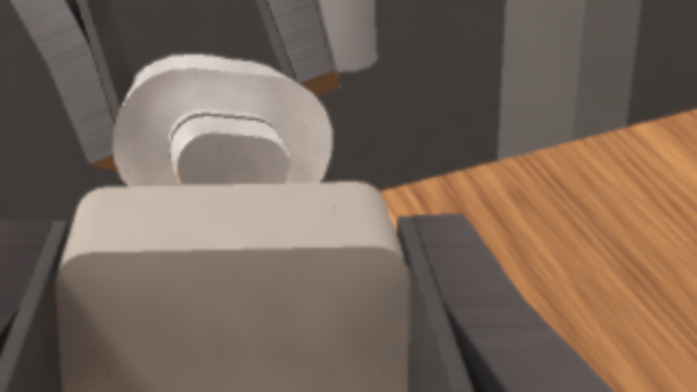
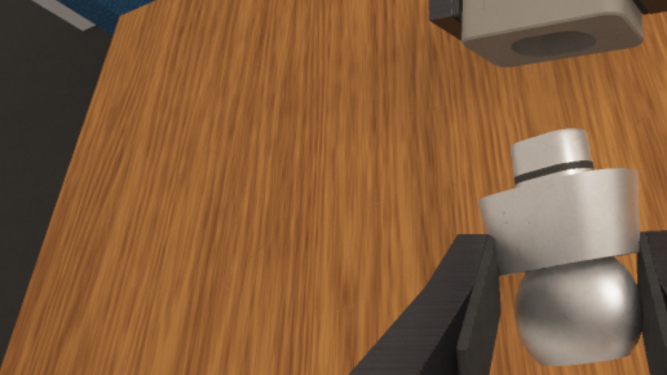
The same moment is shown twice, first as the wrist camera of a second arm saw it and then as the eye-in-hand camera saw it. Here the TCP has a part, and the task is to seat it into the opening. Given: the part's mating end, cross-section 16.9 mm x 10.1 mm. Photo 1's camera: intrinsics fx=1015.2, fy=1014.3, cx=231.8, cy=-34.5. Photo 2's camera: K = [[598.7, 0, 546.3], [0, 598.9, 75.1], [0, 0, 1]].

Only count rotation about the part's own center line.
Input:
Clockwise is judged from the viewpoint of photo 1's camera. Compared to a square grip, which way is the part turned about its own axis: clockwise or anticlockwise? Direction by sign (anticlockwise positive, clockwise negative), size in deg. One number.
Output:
-30
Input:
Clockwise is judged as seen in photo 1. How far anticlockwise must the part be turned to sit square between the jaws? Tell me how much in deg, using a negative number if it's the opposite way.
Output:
30
